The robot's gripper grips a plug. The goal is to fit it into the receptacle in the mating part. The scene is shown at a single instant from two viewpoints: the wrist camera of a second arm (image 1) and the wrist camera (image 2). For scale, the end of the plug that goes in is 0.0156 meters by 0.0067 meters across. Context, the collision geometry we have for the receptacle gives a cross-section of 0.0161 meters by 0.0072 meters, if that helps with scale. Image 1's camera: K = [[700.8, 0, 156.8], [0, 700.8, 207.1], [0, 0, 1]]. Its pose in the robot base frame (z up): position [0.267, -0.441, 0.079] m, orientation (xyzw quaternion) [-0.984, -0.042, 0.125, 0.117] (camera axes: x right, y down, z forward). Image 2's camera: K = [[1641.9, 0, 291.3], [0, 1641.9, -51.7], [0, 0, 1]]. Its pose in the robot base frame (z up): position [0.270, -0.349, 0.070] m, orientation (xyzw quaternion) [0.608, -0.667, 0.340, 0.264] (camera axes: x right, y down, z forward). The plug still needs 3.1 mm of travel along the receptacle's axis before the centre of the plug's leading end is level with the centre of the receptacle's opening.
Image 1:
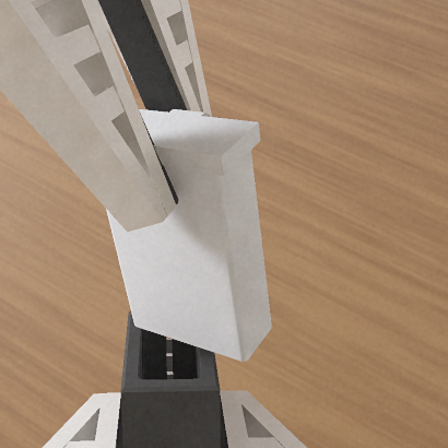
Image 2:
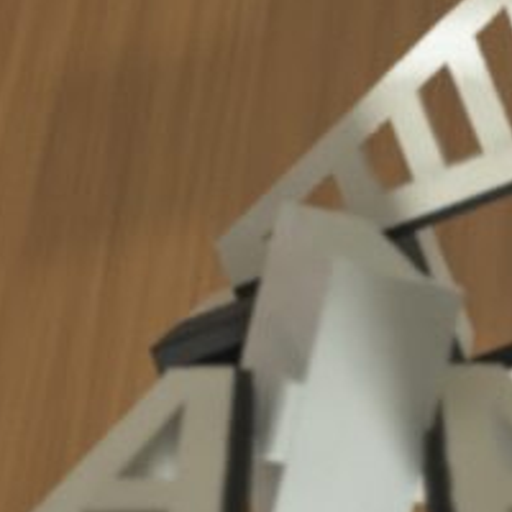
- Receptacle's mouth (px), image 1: [169, 343]
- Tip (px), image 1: [201, 327]
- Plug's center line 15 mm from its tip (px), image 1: [182, 220]
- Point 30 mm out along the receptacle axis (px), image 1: [163, 98]
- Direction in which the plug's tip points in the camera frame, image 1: [0.17, 0.85, 0.50]
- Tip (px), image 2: [300, 320]
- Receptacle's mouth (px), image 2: [302, 373]
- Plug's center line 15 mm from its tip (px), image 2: [332, 379]
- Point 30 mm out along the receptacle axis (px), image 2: [226, 496]
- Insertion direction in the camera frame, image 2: [0.14, 0.04, 0.99]
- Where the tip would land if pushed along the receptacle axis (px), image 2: [306, 312]
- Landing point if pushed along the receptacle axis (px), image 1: [201, 350]
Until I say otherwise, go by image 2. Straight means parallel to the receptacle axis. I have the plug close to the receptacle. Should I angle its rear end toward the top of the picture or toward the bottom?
Top
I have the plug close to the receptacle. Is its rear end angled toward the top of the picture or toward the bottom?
Bottom
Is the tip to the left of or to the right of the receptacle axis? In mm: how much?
0.3 mm right
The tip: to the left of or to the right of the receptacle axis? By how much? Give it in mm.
0.3 mm right
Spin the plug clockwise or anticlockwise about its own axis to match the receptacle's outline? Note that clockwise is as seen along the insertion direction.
Clockwise
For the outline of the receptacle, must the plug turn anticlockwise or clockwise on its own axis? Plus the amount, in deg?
54° clockwise
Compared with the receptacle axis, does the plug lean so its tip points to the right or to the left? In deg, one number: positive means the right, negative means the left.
-15
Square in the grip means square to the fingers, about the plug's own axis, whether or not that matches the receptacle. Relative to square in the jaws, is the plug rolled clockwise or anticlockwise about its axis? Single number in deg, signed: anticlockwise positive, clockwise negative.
-15
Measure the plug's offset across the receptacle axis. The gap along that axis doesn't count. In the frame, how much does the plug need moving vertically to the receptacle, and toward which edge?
4.3 mm, toward the bottom edge
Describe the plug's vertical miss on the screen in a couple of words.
Too far up
